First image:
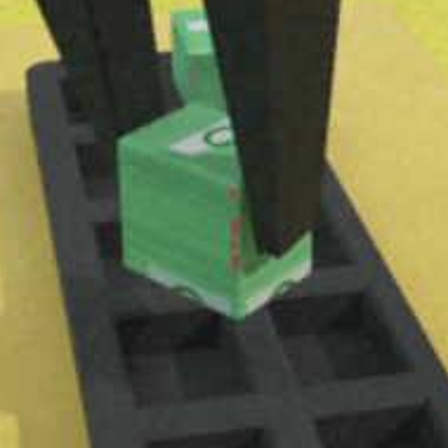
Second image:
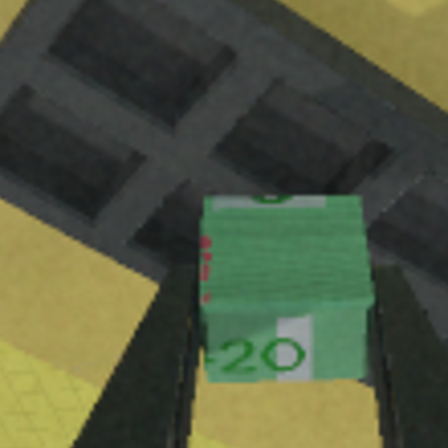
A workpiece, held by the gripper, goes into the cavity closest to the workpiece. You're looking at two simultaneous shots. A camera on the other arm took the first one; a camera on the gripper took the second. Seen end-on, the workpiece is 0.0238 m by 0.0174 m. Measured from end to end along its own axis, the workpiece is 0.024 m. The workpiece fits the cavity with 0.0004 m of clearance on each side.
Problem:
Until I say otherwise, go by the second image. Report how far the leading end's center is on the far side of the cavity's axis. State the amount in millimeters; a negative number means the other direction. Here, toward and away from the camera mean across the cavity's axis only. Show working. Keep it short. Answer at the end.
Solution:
The second image: leading end at (281, 233), cavity at (303, 154)
The first image: leading end at (217, 274), cavity at (180, 350)
Let g be the gap along the axis, d the offset away from the second image's camera, and s the offset to the right in the second image
s ≈ -3.9 mm
In the second image it looks 12.4 mm out along the axis: 0.62 g + 0.79 d + 0.02 s = 12.4
In the first image it looks 6.0 mm across the axis (right is positive): 0.66 d - 0.75 s = 6.0
Solving: g = 14.2 mm, d = 4.7 mm
Answer: 4.7
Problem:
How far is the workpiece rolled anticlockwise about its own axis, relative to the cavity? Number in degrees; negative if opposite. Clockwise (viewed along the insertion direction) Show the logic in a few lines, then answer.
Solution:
Across its leading end, its midline runs from (212, 234) to (350, 231)
Matched to the cavity, that would run from (225, 203) to (335, 261)
So it's rolled about 38° anticlockwise
Answer: 38
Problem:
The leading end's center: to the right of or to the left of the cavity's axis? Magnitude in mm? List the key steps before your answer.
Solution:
Leading end at (281, 233), cavity at (303, 154)
Gap along the axis ≈ 14.2 mm
Pushed straight in, it lands at (280, 177)
Its miss has a component of 23.4 px to the left
Scale that way ≈ 5.95 px/mm
Offset = 23.4 / 5.95 = 3.9 mm
Answer: 3.9 mm left
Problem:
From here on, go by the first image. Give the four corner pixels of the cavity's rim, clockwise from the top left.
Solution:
(114, 314), (220, 302), (251, 389), (136, 405)
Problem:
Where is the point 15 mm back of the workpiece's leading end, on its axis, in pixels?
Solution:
(216, 190)
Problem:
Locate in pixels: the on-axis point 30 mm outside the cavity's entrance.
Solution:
(176, 191)
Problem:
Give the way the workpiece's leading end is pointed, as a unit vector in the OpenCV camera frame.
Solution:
[-0.02, 0.85, 0.52]
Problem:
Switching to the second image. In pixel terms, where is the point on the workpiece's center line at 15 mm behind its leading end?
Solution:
(284, 302)
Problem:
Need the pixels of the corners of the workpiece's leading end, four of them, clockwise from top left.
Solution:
(210, 198), (352, 195), (348, 265), (214, 268)
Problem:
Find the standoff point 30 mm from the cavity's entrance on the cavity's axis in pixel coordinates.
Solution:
(309, 282)
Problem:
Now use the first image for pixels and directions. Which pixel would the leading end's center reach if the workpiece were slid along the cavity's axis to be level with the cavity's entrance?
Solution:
(217, 346)
